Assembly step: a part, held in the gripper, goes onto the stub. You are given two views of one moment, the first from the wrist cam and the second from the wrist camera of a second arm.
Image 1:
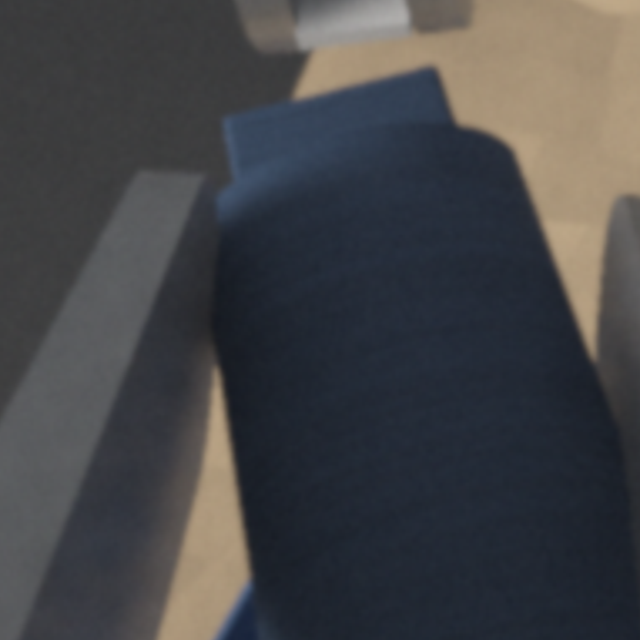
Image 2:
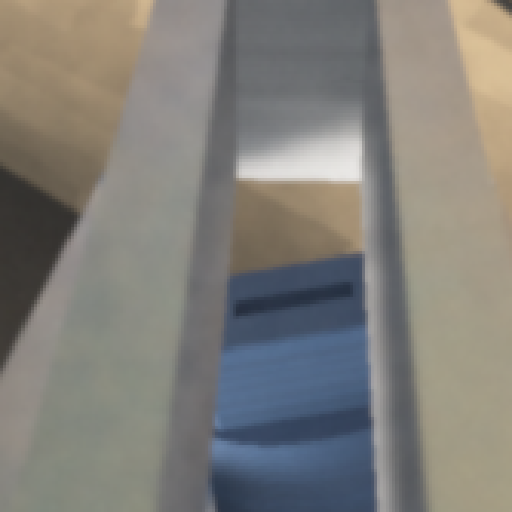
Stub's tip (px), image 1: [353, 36]
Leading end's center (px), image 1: [340, 131]
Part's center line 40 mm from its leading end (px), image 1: [439, 511]
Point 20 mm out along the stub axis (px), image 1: [343, 201]
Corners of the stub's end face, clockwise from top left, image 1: [296, 37], [408, 22], [411, 36], [300, 50]
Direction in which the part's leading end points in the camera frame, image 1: [-0.20, -0.64, 0.74]
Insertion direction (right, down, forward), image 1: [0.02, -0.72, 0.69]
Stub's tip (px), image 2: [298, 172]
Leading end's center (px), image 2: [293, 299]
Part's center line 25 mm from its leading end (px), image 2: [349, 491]
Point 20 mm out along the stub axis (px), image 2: [295, 339]
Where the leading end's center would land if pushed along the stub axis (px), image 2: [295, 184]
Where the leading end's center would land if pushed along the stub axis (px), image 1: [347, 24]
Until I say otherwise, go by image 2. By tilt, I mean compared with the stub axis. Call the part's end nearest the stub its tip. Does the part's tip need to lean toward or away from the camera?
It needs to lean toward the camera.
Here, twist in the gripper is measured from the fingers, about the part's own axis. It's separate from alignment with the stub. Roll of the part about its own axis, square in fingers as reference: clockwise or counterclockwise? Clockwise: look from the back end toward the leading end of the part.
Counterclockwise
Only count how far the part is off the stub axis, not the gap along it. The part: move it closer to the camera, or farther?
Farther
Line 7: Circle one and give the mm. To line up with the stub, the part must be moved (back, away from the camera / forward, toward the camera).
Back, away from the camera, 1.5 mm
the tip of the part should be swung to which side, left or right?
right
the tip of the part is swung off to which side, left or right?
left
